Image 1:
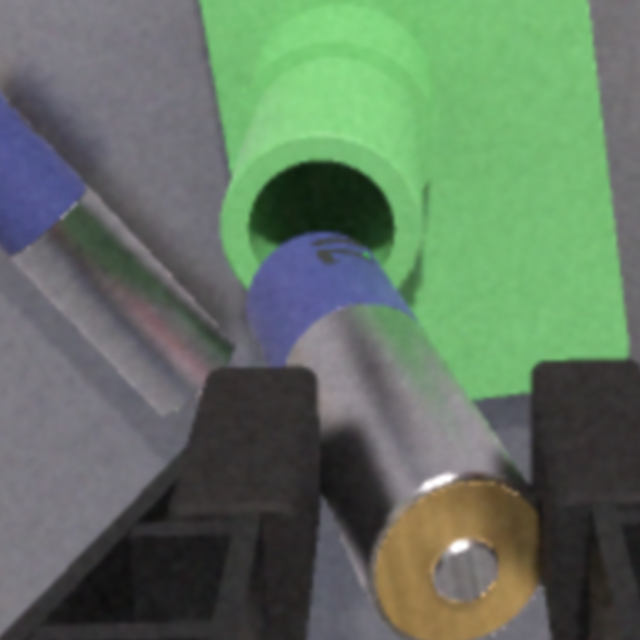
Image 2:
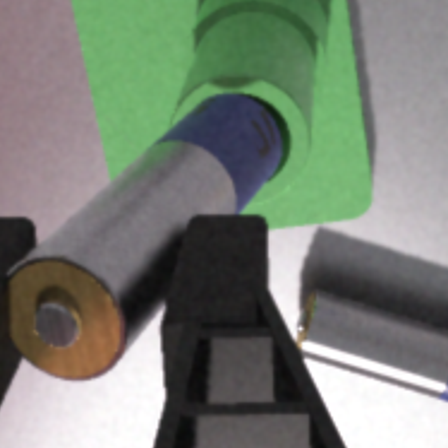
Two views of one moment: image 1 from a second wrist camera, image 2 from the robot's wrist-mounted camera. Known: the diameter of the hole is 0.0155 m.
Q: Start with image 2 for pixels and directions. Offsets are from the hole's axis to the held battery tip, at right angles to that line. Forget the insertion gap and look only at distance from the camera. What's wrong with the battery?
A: Too close to the camera.
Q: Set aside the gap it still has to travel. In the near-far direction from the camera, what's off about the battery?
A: It's too near the camera.
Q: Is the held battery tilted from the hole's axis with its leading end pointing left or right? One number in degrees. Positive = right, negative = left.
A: +15
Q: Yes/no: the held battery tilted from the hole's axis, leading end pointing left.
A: No
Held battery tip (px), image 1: (316, 298)
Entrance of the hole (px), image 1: (321, 229)
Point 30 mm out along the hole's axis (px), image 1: (303, 348)
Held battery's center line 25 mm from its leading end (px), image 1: (377, 409)
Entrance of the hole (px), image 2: (239, 141)
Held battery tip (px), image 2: (234, 140)
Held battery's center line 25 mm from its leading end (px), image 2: (161, 215)
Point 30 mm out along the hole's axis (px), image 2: (219, 236)
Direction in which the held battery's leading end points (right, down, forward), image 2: [0.25, -0.29, 0.92]
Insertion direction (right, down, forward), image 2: [-0.01, -0.31, 0.95]
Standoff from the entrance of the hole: 9 mm
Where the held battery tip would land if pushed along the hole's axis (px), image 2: (239, 116)
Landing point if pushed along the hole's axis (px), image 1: (321, 265)
